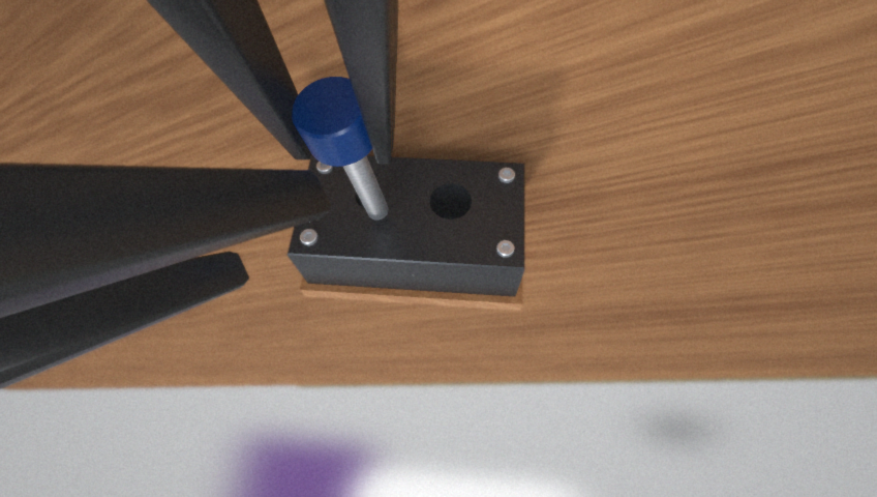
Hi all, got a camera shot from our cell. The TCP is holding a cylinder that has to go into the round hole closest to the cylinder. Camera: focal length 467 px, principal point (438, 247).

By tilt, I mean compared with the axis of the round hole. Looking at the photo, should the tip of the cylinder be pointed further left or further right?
It should be pointed further left.
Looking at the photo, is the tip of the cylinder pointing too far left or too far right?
It's pointing too far right.
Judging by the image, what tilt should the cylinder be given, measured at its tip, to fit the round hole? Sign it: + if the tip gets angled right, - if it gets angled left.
-5°
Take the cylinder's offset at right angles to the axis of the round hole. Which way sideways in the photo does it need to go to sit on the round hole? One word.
left
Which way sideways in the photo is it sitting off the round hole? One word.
right
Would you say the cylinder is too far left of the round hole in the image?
No
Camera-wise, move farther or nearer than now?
Farther
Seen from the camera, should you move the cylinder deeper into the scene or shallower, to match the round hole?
Deeper
